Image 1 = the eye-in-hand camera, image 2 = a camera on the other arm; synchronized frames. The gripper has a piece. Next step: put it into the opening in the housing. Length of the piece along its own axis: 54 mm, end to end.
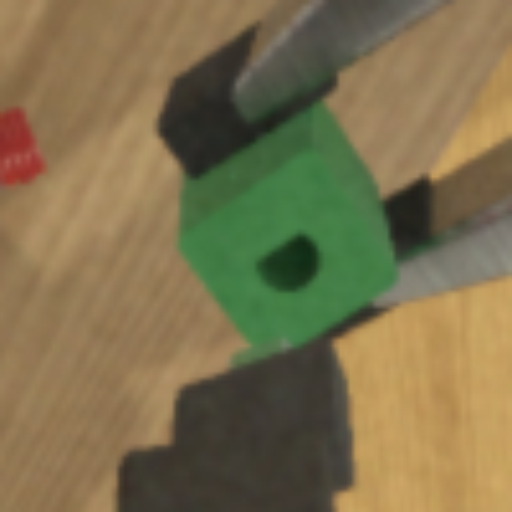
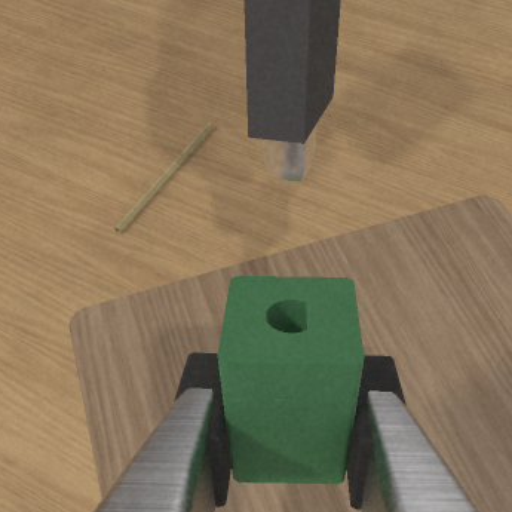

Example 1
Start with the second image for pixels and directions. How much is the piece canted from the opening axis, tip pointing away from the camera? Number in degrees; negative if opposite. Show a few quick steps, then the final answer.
Tip at (293, 171)
10 mm back along its center line: (295, 90)
If it were straight, that would be at (294, 91)
The difference has a component of 0.6 px away from the camera
At about 2.55 px/mm, that's 0.6 / 2.55 = 0.2 mm
Its back end leans asin(0.2 / 10) = 1° that way, so its tip points toward the camera
Answer: -1
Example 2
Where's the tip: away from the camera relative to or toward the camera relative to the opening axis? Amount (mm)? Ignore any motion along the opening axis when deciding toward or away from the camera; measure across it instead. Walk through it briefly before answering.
The second image: tip at (293, 171), opening at (291, 315)
The first image: tip at (262, 357), opening at (288, 261)
Let g be the gap along the axis, d the offset away from the second image's camera, and s the offset to the right in the second image
s ≈ -0.1 mm
In the second image it looks 19.6 mm out along the axis: 0.77 g + 0.64 d = 19.6
In the first image it looks -3.9 mm across the axis (right is positive): -0.87 d - 0.48 s = -3.9
Solving: g = 21.7 mm, d = 4.5 mm
Answer: Away, 4.5 mm
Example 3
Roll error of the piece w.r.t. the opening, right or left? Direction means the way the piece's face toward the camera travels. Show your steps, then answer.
Across its tip, its midline runs from (275, 168) to (311, 173)
Matched to the opening, that would run from (274, 170) to (311, 171)
So it's rolled about 13° left
Answer: Left
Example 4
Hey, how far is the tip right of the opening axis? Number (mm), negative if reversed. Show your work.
Tip at (293, 171), opening at (291, 315)
Gap along the axis ≈ 21.7 mm
Pushed straight in, it lands at (291, 298)
Its miss has a component of 0.6 px left
Scale that way ≈ 6.12 px/mm
Offset = 0.6 / 6.12 = 0.1 mm
Answer: -0.1
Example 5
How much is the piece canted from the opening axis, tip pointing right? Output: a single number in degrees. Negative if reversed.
-1
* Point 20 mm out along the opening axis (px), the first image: (293, 330)
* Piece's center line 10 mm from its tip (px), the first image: (261, 398)
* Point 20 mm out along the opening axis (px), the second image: (293, 198)
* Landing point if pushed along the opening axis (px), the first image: (259, 281)
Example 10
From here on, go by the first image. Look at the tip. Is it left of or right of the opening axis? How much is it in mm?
Left, 3.9 mm
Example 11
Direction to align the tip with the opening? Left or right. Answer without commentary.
Right
